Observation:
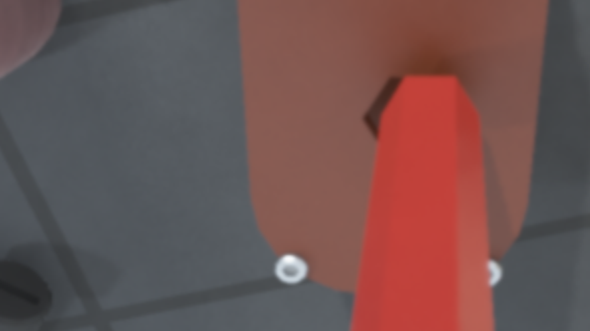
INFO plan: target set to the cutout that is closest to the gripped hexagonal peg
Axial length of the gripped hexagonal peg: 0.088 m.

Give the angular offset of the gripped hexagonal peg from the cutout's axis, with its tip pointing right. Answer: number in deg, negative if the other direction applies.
+1
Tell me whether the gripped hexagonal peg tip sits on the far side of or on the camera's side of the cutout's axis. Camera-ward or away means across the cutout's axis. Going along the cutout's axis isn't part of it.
Camera's side
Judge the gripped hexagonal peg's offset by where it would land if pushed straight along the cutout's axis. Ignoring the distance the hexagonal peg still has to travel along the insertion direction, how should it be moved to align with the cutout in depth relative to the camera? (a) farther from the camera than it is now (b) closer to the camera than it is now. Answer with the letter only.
a
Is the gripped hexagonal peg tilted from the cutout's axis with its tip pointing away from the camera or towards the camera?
Away
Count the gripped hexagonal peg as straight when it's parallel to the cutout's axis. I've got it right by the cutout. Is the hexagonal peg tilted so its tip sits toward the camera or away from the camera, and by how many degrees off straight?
Tip away from the camera, 3°
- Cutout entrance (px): [416, 119]
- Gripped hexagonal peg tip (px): [430, 115]
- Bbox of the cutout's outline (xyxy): [365, 77, 467, 160]
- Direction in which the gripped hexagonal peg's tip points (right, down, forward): [0.00, -0.43, 0.90]
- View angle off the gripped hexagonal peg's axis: 26°
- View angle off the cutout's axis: 29°
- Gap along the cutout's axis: 4.2 mm
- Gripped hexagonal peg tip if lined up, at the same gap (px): [416, 135]
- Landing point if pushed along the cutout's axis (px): [430, 100]
